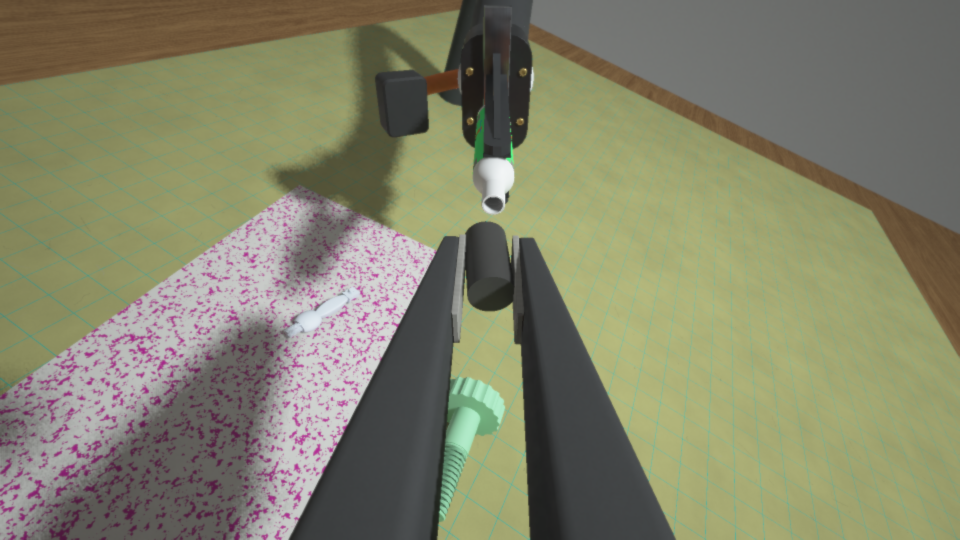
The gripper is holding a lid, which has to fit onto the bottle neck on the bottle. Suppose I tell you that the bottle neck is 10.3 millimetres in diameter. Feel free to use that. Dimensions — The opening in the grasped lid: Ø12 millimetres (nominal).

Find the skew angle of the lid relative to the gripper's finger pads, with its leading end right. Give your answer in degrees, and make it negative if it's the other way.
-5
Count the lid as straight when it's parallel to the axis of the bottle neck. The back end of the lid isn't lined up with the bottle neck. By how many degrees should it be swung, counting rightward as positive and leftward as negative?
-5°
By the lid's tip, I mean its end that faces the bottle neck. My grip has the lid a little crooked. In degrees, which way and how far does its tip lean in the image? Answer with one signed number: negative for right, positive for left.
5°
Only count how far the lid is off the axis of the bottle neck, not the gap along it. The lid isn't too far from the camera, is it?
No, it isn't.
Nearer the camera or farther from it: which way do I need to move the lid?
Farther from it.
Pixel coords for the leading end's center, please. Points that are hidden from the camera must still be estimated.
(484, 237)
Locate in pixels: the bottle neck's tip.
(493, 205)
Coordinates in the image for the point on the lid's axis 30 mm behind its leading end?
(491, 293)
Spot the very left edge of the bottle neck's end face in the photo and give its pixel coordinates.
(481, 204)
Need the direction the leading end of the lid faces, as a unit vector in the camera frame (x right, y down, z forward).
[-0.07, -0.63, 0.77]
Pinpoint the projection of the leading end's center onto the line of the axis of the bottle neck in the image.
(493, 242)
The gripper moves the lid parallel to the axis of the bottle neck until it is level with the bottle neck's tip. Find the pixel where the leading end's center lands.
(485, 200)
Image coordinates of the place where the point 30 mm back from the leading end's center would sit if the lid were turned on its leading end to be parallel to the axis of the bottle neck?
(483, 292)
